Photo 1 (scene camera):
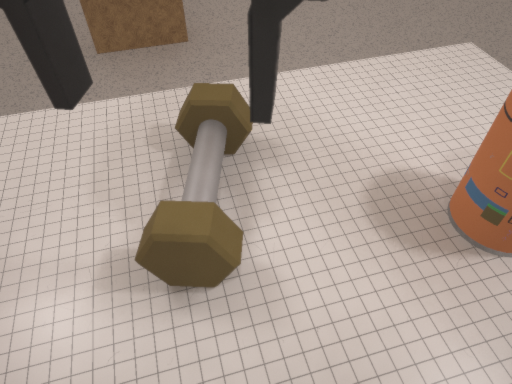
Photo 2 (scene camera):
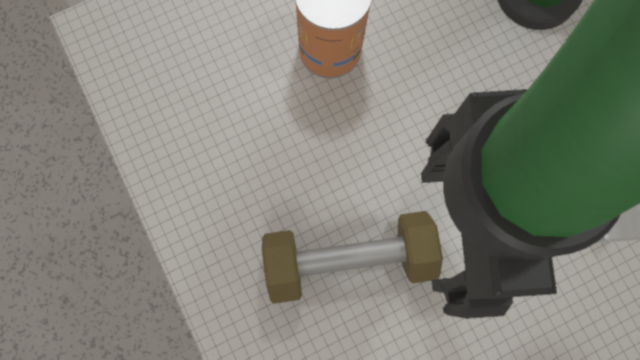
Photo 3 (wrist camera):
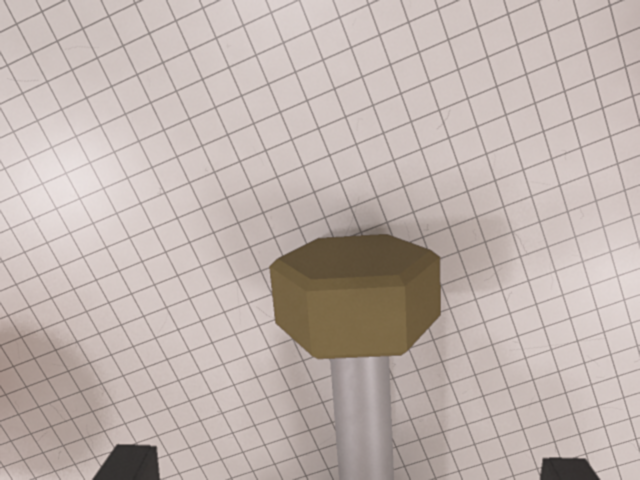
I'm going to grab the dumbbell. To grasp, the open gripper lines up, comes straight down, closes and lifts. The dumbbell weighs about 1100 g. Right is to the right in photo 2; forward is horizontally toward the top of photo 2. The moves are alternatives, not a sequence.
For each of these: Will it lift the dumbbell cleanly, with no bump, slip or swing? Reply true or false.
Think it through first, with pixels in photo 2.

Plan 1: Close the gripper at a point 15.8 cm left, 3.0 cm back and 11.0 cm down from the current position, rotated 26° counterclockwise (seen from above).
Open fingertips: (230, 239) and (268, 310)
Their height above the table: 2.6 cm
Way in: clear.
The fingers overlap it by 2.5 cm from their tips.
They only catch its edge, so the first finger pushes it aside.
Answer: false

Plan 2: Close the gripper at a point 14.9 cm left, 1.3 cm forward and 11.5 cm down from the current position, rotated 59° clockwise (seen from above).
Open fingertips: (227, 252) and (292, 206)
Their height above the table: 2.1 cm
Way in: clear.
The fingers overlap it by 1.2 cm from their tips.
They meet a corner or a slope.
That's too steep for friction to hold.
Answer: false

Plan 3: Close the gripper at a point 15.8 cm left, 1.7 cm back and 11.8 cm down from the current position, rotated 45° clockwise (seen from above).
Open fingertips: (223, 290) and (276, 231)
Their height above the table: 1.8 cm
Way in: a finger hits the dumbbell at (283, 236).
Answer: false

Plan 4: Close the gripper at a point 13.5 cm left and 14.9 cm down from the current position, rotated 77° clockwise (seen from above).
Open fingertips: (241, 256) and (312, 235)
Their height above the table: -1.4 cm
Way in: a finger hits the table at (236, 246).
Answer: false

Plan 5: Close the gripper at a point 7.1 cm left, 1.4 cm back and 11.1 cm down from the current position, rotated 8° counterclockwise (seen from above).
Open fingertips: (334, 218) and (350, 297)
Their height above the table: 2.5 cm
Way in: clear.
The fingers overlap it by 1.5 cm from their tips.
Width at the pads: 2.5 cm
Once gripped, the pads press on it head-on.
Weight: about 1100 g
Center of mass: (350, 256), 0.8 cm horizontally from the middle of where it's gripped
The pads can hold that.
Answer: true

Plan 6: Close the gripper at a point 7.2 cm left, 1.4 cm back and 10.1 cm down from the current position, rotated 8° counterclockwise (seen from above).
Open fingertips: (333, 217) and (350, 297)
Their height above the table: 3.5 cm
Way in: clear.
The fingers overlap it by 0.5 cm from their tips.
They meet a corner or a slope.
That's too steep for friction to hold.
Answer: false
